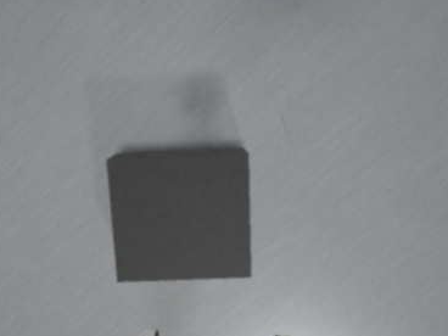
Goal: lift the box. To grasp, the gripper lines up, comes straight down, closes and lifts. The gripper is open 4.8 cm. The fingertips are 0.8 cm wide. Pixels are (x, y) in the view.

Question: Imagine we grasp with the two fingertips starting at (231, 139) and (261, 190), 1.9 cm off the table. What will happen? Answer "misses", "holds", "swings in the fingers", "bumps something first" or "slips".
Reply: slips
